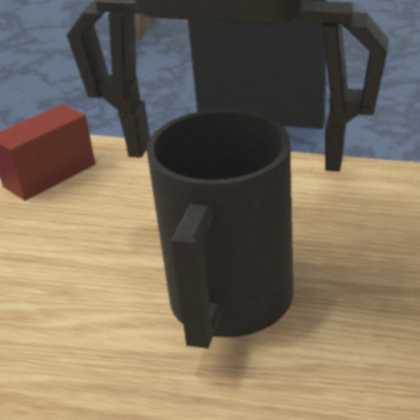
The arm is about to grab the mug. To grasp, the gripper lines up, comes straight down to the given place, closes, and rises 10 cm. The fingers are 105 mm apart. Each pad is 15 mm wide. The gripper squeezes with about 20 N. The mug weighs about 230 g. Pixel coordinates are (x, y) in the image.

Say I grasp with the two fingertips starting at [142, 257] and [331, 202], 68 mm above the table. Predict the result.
It's held firmly, and lifts cleanly.
